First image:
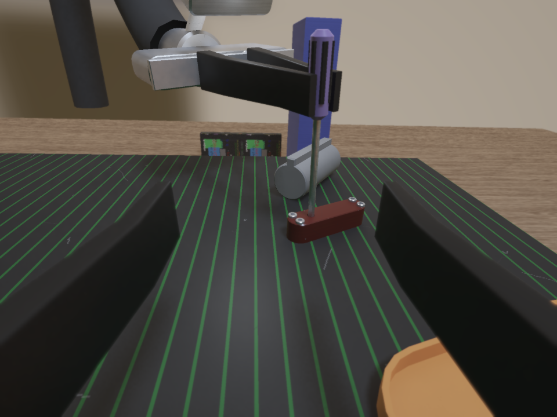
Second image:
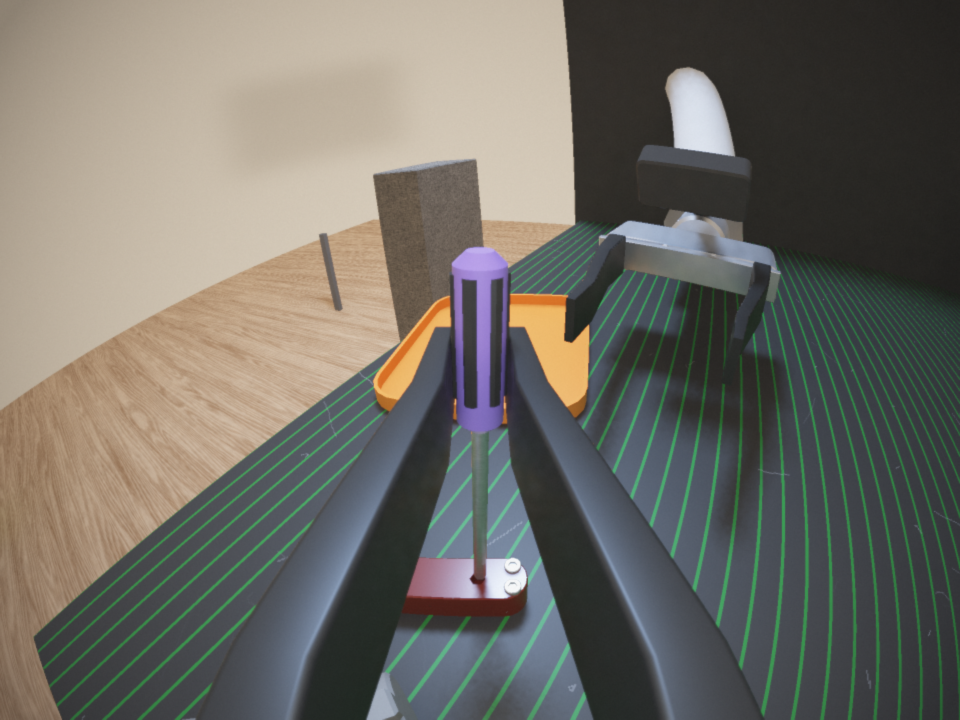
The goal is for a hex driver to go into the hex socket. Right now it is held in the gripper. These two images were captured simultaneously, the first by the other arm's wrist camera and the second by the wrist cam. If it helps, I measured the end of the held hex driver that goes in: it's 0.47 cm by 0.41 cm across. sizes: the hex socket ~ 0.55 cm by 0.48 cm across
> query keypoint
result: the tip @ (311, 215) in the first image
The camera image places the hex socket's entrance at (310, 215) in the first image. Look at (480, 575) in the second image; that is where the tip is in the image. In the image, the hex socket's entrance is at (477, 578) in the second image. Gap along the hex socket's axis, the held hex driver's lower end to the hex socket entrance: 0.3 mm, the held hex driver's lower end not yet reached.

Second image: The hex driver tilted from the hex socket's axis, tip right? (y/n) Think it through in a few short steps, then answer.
Tip at (480, 575)
50 mm back along its center line: (480, 480)
If it were straight, that would be at (466, 486)
The difference has a component of 15.0 px right
At about 3.47 px/mm, that's 15.0 / 3.47 = 4.3 mm
Its back end leans asin(4.3 / 50) = 5° that way, so its tip points left
So: No

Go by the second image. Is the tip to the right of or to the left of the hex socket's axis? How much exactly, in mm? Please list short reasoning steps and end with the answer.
Tip at (480, 575), hex socket at (477, 578)
Gap along the axis ≈ 0.3 mm
Pushed straight in, it lands at (480, 575)
Its miss has a component of 3.2 px right
Scale that way ≈ 2.71 px/mm
Offset = 3.2 / 2.71 = 1.2 mm
So: 1.2 mm right

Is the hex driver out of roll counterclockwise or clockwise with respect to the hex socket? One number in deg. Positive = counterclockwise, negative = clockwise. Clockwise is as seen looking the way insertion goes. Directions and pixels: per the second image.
3

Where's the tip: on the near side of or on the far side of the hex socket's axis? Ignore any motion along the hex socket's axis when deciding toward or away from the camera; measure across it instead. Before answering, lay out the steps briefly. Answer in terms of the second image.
The second image: tip at (480, 575), hex socket at (477, 578)
The first image: tip at (311, 215), hex socket at (310, 215)
Let g be the gap along the axis, d the offset away from the second image's camera, and s the offset to the right in the second image
s ≈ 1.2 mm
In the second image it looks 1.2 mm out along the axis: 0.51 g + 0.86 d - 0.01 s = 1.2
In the first image it looks -0.5 mm out along the axis: 0.88 g - 0.31 d - 0.36 s = -0.5
Solving: g = 0.3 mm, d = 1.2 mm
So: Far side

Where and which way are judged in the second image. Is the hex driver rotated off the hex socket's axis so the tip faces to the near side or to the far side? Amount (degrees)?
2 deg to the near side

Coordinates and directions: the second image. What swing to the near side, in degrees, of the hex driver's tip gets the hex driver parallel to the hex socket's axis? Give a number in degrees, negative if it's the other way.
-2
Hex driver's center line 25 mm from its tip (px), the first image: (312, 184)
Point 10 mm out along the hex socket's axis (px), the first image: (312, 202)
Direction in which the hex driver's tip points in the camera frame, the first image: [0.01, 0.85, 0.53]
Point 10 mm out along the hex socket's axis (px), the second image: (474, 564)
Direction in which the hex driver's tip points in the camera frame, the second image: [0.00, 0.89, 0.46]
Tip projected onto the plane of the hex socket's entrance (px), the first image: (311, 216)

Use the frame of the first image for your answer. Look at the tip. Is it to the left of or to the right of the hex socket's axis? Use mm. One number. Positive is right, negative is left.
0.1

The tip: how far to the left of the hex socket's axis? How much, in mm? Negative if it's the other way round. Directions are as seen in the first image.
-0.1
